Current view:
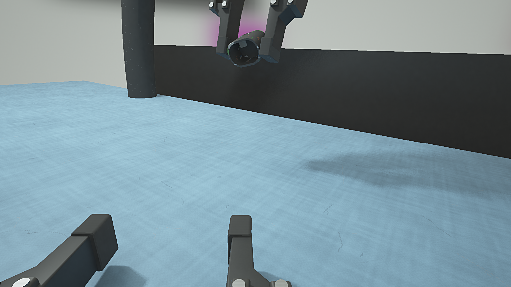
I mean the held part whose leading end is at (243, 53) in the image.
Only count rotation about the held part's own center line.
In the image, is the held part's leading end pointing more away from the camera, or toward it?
toward
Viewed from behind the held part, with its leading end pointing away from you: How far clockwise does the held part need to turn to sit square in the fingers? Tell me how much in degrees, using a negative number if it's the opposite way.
-15
